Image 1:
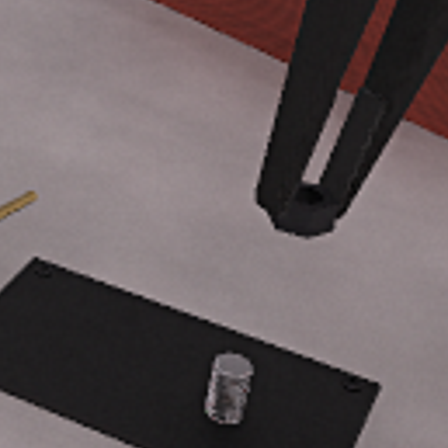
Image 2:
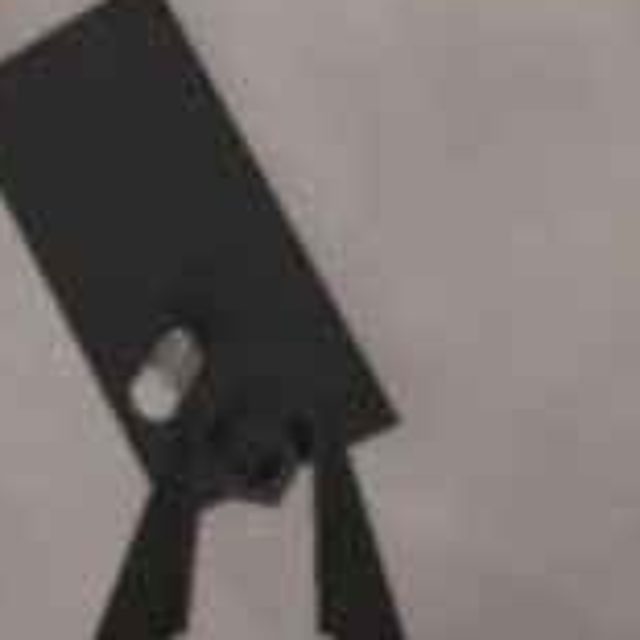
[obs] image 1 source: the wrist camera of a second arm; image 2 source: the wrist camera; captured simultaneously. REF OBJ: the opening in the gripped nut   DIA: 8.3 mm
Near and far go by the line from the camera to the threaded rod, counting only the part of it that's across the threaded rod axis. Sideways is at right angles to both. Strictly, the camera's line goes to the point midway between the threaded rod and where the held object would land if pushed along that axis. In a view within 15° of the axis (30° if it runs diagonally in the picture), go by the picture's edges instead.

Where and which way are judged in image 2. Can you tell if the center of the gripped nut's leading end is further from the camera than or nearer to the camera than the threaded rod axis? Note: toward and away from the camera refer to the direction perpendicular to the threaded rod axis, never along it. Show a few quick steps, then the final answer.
Image 2: leading end at (265, 423), threaded rod at (152, 397)
Image 1: leading end at (300, 222), threaded rod at (233, 364)
Let g be the gap along the axis, d the offset away from image 2's camera, and s the offset to the right in image 2
s ≈ 16.9 mm
In image 2 it looks -6.2 mm out along the axis: 0.64 g + 0.76 d - 0.05 s = -6.2
In image 1 it looks 32.8 mm out along the axis: 0.81 g - 0.55 d + 0.19 s = 32.8
Solving: g = 20.2 mm, d = -24.1 mm
Answer: Nearer
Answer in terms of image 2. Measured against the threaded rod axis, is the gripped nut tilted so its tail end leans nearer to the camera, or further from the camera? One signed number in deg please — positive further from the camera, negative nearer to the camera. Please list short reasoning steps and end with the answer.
Leading end at (265, 423)
10 mm back along its center line: (244, 470)
If it were straight, that would be at (244, 474)
The difference has a component of 3.2 px nearer to the camera
At about 6.78 px/mm, that's 3.2 / 6.78 = 0.5 mm
Its tail end leans asin(0.5 / 10) = 3° that way, so its leading end points further from the camera
Answer: -3
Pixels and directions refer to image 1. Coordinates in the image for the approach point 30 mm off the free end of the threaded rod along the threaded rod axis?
(258, 240)
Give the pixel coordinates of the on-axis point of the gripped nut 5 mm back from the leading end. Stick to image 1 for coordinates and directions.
(303, 202)
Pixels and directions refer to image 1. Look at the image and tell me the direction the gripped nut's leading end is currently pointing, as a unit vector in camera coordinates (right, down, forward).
[-0.05, 0.92, 0.38]
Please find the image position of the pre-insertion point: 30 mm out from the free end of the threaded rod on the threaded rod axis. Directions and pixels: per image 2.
(70, 537)
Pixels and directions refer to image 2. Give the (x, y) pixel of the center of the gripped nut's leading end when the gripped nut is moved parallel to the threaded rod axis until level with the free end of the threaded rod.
(301, 339)
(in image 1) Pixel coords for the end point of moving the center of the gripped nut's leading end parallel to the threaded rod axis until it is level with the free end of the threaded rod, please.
(283, 299)
